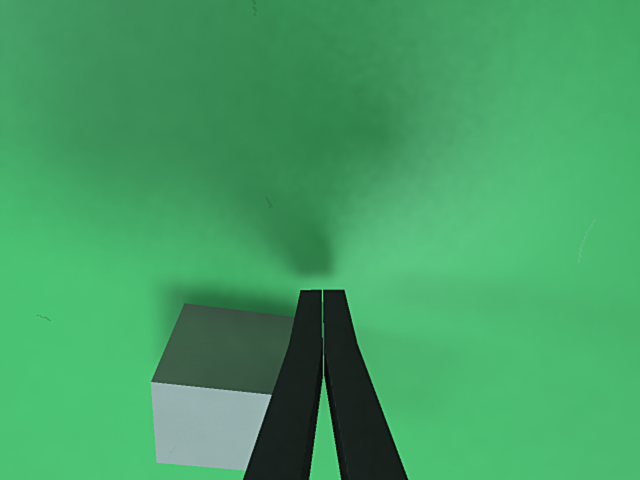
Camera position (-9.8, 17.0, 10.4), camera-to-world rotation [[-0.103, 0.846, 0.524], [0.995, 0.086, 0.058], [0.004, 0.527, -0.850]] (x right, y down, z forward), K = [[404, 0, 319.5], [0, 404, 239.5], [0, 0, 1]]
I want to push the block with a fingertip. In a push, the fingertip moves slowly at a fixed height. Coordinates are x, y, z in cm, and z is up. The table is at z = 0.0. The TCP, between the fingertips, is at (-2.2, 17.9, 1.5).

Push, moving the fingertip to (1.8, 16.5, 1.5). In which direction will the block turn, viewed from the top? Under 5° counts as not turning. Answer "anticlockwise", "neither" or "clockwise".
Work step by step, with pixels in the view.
The push goes from (322, 305) to (269, 391).
In the view, it goes mostly down.
The center of mass is at (238, 388).
The push's line passes right of the center of mass.
Pushing down, right of the center of mass, turns it clockwise.
Answer: clockwise
